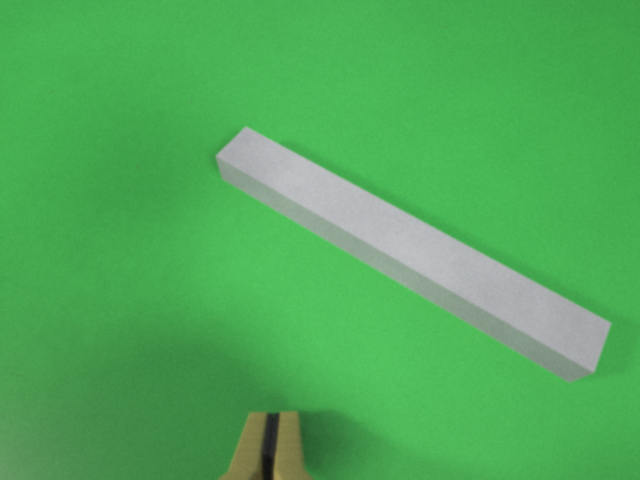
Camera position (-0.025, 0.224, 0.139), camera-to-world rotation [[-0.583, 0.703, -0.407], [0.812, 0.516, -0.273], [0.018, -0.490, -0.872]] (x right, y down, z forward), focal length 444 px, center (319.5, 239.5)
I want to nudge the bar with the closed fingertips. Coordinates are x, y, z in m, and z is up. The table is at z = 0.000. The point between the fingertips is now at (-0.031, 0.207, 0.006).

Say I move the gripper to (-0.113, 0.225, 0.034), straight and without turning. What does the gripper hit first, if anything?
Nothing

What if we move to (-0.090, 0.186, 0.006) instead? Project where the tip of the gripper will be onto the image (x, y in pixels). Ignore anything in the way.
(332, 239)
